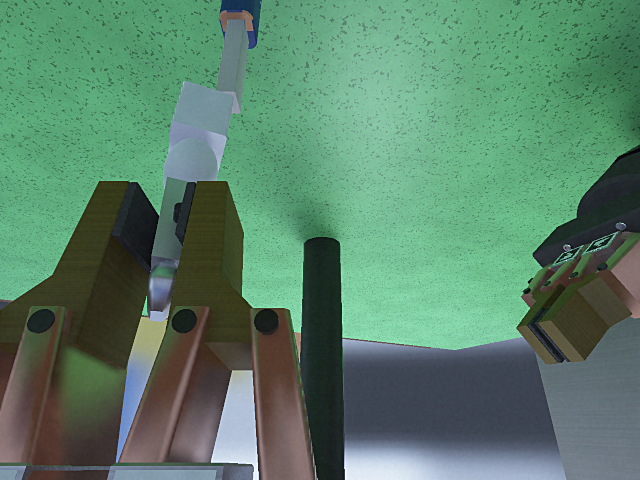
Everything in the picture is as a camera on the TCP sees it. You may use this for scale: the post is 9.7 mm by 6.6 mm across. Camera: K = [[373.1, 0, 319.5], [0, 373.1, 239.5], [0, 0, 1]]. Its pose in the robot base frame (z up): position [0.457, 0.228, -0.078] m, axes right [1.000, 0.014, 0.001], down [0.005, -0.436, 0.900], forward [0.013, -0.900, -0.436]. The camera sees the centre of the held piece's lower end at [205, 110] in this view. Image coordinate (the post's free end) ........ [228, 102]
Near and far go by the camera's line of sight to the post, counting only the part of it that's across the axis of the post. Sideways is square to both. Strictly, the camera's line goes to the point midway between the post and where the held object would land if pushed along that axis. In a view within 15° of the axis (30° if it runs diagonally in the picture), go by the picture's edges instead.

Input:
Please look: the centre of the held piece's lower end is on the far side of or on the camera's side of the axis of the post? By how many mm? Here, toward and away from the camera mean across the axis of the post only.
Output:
0.2 mm to the camera's side

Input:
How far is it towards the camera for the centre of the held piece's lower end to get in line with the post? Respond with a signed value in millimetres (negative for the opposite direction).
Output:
-0.2

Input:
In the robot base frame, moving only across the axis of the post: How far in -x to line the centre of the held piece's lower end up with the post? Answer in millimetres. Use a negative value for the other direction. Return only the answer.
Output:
-6.3

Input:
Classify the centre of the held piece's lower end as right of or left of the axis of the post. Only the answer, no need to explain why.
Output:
Left

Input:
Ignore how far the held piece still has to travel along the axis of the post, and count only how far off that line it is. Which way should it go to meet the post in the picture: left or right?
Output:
Right

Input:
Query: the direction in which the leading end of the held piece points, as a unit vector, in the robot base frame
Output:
[0.00, -0.10, -1.00]
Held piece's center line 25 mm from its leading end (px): [192, 167]
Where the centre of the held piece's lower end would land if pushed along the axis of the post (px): [208, 96]
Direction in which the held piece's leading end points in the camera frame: [0.00, -0.85, 0.52]
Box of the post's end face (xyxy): [215, 91, 240, 113]

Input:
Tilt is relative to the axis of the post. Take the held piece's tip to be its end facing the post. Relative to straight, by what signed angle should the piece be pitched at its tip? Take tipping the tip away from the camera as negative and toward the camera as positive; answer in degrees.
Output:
+5°

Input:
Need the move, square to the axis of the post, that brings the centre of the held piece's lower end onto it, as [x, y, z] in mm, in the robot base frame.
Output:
[6.3, -2.5, 0.0]

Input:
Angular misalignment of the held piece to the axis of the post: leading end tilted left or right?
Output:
Right

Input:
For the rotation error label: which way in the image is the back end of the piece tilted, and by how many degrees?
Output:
Left, 2°

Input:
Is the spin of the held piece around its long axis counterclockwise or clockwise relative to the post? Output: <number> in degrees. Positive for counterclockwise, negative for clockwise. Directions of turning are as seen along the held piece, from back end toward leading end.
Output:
-22

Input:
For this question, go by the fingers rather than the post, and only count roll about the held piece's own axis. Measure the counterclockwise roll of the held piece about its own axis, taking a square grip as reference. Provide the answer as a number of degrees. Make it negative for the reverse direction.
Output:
-22
